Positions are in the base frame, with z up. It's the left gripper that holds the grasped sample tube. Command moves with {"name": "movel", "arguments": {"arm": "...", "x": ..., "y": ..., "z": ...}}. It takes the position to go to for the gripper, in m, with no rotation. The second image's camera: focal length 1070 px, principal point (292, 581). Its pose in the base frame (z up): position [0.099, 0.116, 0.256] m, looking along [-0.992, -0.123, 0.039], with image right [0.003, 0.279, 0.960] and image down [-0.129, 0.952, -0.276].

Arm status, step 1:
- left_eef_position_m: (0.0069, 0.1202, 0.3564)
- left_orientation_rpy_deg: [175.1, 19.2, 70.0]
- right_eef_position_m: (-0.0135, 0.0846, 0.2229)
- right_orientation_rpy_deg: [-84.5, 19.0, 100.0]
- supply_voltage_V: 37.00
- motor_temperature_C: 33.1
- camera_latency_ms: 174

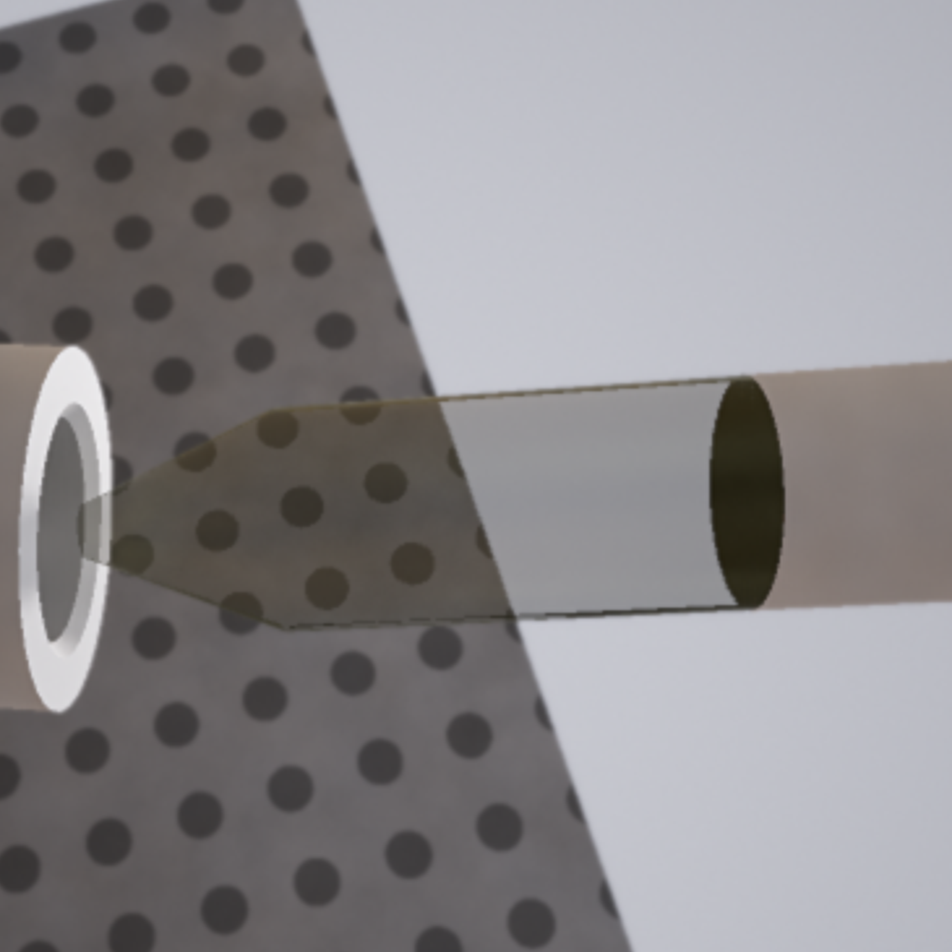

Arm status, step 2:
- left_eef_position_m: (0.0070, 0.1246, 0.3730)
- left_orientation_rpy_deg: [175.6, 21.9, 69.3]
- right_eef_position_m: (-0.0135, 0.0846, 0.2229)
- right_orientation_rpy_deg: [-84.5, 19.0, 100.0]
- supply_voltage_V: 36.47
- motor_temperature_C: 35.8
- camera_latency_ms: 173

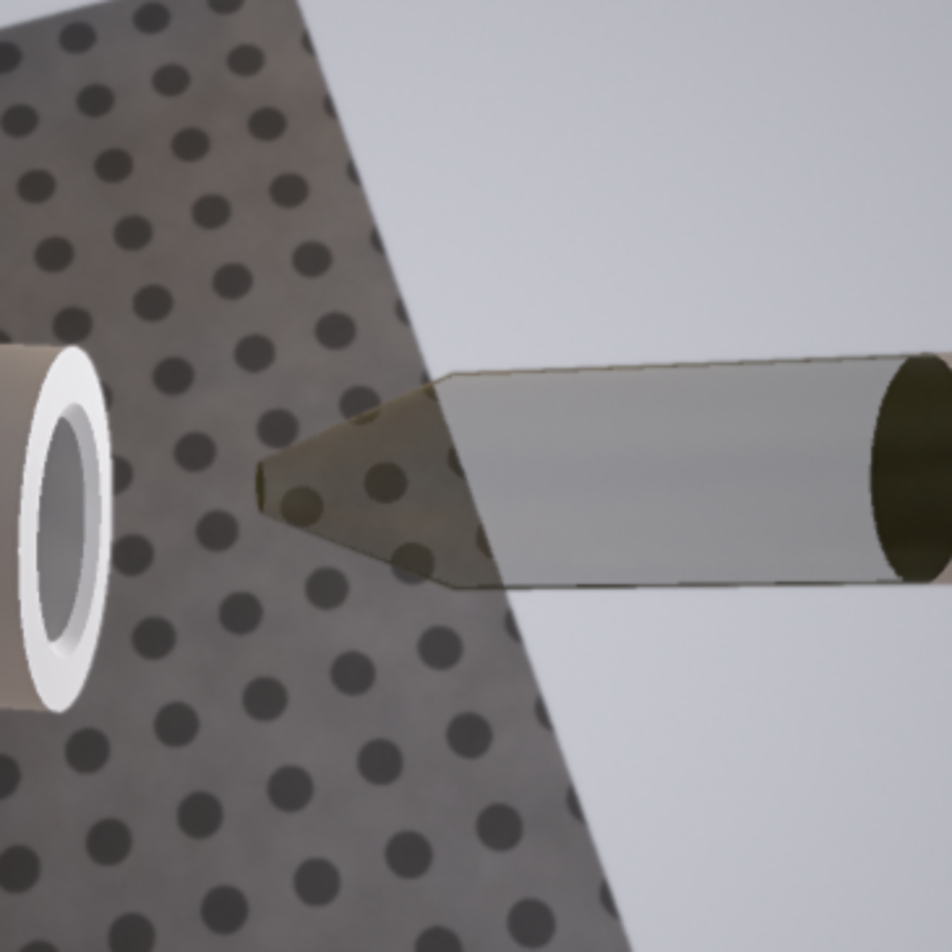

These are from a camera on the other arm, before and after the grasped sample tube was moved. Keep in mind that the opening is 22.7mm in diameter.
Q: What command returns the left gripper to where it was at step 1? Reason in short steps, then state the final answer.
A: Now at (0.0070, 0.1246, 0.3730)
Move by (-0.0001, -0.0044, -0.0166)
x: 0.0070 - 0.0001 = 0.0069
y: 0.1246 - 0.0044 = 0.1202
z: 0.3730 - 0.0166 = 0.3564
So: {"name": "movel", "arguments": {"arm": "left", "x": 0.0069, "y": 0.1202, "z": 0.3564}}
